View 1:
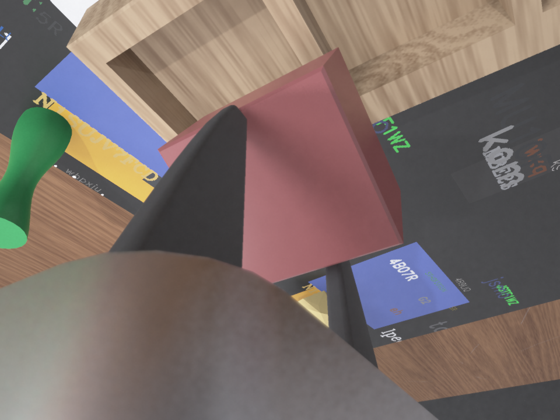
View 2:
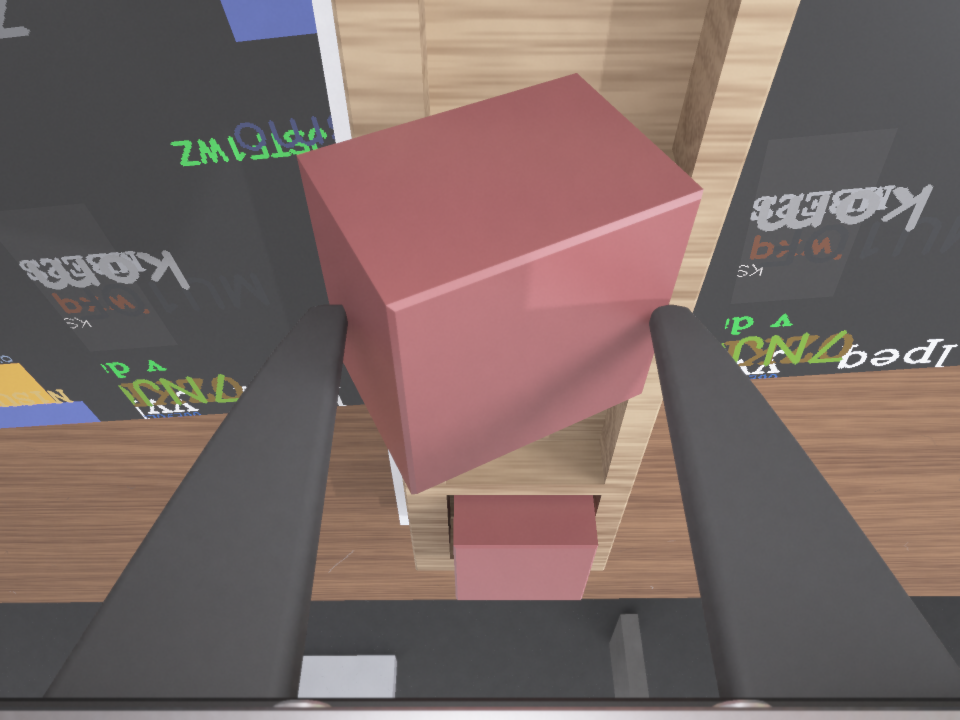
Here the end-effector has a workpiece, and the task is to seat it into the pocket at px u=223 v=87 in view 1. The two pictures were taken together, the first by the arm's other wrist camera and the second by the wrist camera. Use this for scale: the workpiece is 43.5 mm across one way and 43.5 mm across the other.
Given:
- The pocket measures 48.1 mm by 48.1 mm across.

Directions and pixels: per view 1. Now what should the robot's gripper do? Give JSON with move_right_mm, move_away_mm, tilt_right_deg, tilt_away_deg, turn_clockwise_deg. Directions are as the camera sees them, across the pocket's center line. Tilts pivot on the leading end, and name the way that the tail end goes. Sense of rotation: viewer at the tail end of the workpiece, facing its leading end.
{"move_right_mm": -23.6, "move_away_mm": -8.8, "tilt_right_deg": 14, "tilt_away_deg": 23, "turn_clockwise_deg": 0}
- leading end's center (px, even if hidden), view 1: (301, 152)
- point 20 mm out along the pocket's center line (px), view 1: (218, 131)
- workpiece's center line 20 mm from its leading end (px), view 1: (287, 177)
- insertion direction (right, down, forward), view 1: [-0.01, -0.78, 0.63]
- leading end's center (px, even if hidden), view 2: (446, 226)
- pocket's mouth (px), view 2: (570, 82)
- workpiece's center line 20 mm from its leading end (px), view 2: (505, 306)
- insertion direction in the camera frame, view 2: [0.00, -0.79, 0.62]
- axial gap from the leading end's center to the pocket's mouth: 17.9 mm
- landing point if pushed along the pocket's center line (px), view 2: (448, 158)
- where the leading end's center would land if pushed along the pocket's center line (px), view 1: (298, 113)
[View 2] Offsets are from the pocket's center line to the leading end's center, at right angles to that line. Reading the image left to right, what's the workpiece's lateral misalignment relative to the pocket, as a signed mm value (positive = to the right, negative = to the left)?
-21.3 mm
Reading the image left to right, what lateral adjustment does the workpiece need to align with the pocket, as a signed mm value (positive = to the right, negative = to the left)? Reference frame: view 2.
+21.3 mm
